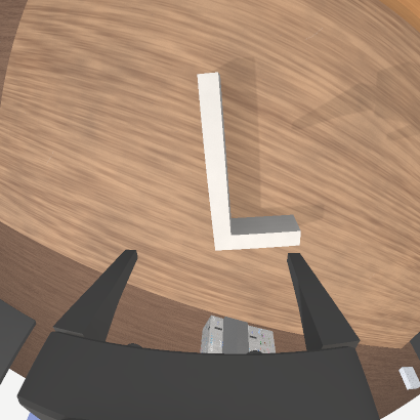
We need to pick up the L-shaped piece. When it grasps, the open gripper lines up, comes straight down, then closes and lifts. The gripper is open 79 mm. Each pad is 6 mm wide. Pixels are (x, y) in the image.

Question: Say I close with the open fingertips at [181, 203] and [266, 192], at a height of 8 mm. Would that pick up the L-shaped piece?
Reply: Yes.
